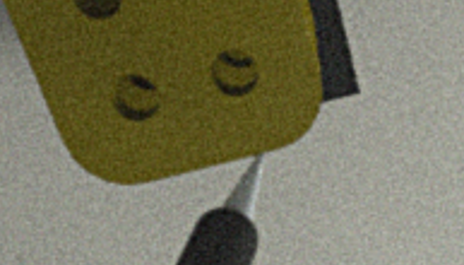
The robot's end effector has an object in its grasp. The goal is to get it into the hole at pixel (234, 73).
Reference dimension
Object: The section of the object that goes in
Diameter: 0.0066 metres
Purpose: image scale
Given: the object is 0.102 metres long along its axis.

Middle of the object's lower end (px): (261, 155)
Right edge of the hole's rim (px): (258, 76)
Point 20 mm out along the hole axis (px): (230, 105)
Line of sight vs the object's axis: 21 deg
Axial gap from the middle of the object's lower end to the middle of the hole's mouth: 7 mm
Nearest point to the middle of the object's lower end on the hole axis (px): (232, 83)
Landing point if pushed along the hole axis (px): (261, 144)
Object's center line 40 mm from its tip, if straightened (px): (257, 242)

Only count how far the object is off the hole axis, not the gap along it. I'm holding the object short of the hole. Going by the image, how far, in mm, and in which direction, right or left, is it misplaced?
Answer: 6 mm, right

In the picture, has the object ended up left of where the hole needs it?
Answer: No

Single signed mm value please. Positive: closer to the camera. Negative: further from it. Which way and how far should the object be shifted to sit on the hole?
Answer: 13

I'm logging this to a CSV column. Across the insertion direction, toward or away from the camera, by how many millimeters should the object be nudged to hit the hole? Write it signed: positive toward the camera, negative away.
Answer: 13
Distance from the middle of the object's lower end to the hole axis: 14 mm
